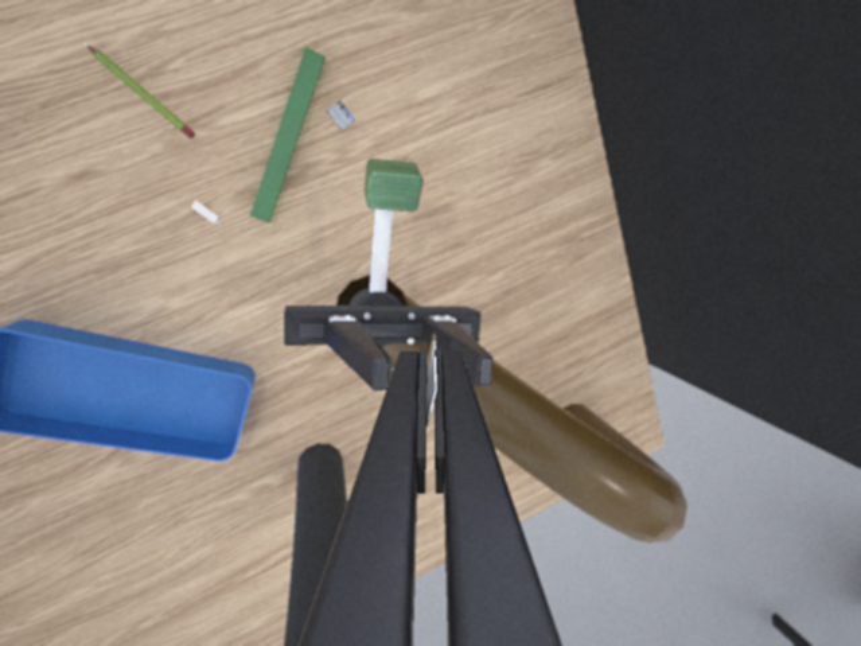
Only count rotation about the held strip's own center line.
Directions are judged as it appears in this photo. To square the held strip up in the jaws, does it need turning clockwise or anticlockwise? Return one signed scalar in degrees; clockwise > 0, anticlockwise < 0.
-12
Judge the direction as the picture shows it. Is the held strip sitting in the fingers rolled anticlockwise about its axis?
No
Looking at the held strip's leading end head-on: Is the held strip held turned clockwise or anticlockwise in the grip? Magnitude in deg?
Anticlockwise, 12°
